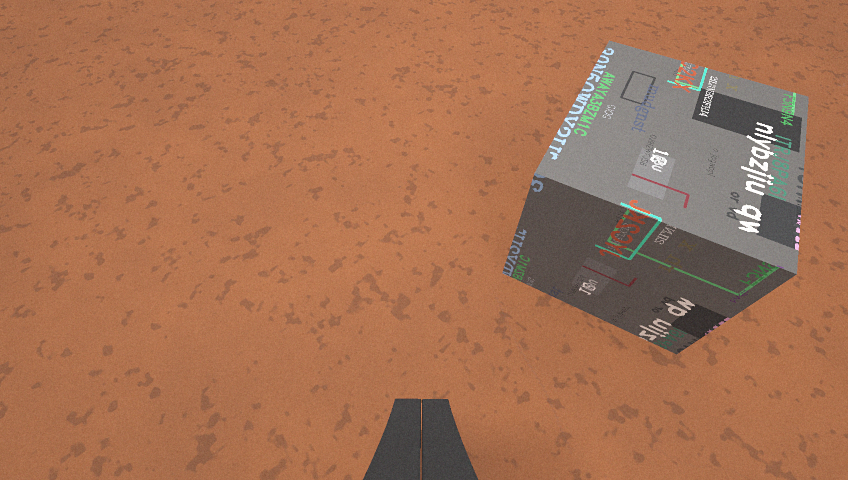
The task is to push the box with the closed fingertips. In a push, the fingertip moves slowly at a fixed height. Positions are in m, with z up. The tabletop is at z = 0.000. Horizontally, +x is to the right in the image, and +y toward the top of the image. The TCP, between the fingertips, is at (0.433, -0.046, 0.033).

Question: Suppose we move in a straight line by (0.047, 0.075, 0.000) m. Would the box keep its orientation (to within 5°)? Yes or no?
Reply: No

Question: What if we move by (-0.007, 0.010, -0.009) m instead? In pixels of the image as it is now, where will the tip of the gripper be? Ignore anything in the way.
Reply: (398, 375)

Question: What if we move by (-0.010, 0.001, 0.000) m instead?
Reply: (384, 402)

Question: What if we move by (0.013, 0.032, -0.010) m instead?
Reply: (462, 307)

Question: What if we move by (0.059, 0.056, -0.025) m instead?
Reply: (575, 270)

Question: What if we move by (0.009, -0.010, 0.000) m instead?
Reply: (455, 448)

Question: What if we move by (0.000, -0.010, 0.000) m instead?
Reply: (421, 449)
